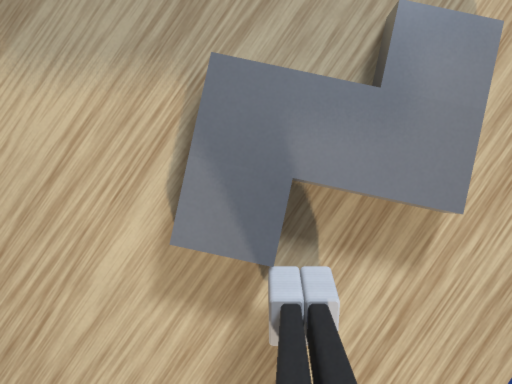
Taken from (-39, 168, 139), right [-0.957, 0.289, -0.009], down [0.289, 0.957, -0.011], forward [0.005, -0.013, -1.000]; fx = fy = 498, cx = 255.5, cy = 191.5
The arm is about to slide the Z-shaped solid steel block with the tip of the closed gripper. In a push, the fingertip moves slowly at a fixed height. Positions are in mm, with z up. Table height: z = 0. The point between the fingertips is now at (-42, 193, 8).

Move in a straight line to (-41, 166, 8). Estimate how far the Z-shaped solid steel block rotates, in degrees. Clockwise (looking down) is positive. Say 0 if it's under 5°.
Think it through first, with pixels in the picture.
The push goes from (298, 287) to (266, 189).
In the picture, it goes mostly up.
The center of mass is at (332, 135).
The push's line passes left of the center of mass.
Pushing up, left of the center of mass, turns it clockwise.
Answer: 24
